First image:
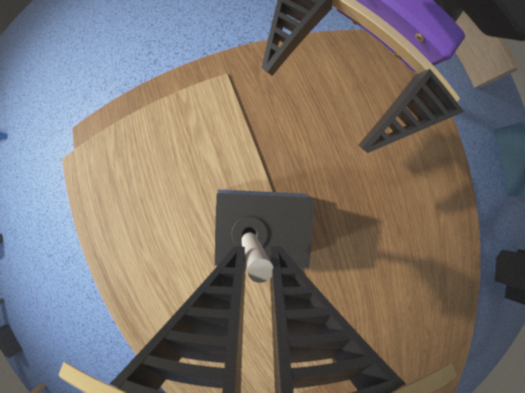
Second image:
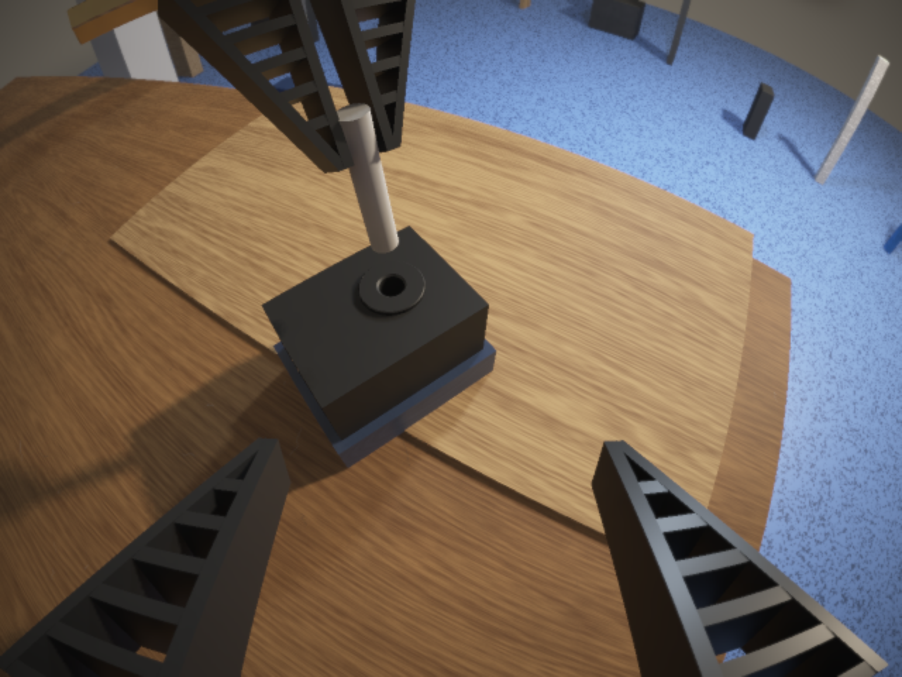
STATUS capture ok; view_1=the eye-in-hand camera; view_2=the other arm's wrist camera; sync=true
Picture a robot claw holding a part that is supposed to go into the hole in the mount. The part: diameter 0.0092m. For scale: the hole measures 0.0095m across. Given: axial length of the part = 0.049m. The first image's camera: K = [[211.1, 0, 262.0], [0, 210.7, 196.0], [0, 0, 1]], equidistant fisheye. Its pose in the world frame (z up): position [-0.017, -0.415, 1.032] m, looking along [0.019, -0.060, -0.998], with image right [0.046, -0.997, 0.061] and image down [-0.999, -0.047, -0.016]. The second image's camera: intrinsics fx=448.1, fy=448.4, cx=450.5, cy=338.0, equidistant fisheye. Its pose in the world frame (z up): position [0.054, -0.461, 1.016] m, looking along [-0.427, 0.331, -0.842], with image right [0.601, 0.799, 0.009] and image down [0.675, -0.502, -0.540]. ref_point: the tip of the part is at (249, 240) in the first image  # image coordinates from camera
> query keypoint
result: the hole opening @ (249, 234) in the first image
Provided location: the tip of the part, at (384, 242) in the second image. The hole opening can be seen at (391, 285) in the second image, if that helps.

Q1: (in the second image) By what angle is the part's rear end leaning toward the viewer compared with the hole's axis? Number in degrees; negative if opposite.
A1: +0.5

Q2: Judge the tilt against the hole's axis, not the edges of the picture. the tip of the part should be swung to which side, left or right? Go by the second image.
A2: left

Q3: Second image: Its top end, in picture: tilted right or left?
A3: left

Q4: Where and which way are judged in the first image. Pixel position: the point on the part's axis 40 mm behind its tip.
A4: (257, 262)

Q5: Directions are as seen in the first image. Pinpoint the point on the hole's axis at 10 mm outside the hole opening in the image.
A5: (249, 236)

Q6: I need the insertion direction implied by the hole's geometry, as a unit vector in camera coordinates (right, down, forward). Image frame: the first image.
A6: [-0.06, 0.02, 1.00]

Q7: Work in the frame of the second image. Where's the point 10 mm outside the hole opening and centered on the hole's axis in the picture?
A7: (388, 266)

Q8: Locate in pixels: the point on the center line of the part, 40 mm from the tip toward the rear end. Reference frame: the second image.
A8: (358, 141)

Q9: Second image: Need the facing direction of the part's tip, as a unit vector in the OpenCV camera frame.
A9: [0.07, 0.52, 0.85]

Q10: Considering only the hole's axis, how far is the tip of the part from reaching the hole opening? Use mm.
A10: 21.7 mm

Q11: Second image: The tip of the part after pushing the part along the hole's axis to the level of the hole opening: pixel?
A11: (390, 285)

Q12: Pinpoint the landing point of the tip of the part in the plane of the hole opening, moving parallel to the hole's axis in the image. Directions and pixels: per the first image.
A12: (249, 234)

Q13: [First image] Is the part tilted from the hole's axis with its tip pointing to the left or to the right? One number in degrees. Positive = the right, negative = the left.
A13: -4.2

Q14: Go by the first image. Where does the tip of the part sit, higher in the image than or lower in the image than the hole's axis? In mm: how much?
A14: lower, 0.1 mm
